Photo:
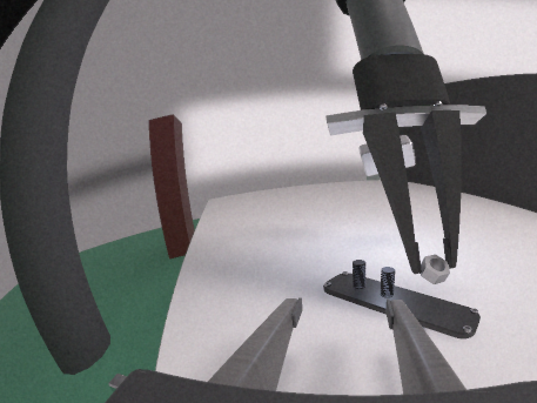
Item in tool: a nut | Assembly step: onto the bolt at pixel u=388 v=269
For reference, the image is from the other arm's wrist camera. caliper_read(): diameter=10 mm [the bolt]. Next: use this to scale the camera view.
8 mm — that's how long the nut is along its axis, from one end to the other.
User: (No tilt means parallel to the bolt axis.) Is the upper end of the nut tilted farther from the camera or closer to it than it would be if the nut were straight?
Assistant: closer

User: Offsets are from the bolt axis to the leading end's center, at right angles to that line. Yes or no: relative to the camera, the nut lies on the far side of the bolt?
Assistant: No

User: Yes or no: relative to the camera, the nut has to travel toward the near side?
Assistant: No

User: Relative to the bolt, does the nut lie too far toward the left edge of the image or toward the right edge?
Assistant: It lies too far toward the right edge.

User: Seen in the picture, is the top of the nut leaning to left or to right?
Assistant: right

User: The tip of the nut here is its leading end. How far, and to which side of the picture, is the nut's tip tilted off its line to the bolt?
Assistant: 16° to the left
